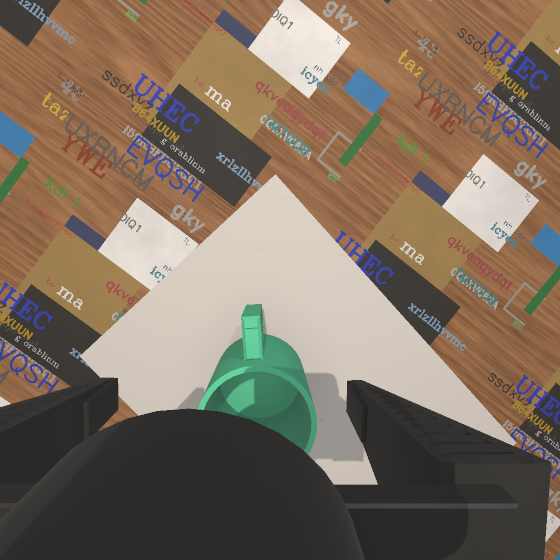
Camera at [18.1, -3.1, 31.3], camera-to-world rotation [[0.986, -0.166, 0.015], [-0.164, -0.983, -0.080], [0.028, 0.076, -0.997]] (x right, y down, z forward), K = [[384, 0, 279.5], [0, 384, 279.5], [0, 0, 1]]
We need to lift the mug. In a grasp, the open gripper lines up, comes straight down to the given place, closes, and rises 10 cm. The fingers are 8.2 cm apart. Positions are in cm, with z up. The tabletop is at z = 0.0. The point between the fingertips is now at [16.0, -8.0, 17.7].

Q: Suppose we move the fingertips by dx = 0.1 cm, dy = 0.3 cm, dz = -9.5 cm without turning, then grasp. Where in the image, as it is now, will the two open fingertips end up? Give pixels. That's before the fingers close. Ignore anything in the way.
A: [180, 329] and [316, 331]

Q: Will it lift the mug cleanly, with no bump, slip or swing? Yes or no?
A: No

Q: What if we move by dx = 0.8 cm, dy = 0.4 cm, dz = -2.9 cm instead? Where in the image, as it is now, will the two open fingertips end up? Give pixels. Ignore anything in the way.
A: [161, 355] and [349, 357]

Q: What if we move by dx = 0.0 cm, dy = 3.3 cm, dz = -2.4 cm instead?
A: [126, 296] and [323, 299]
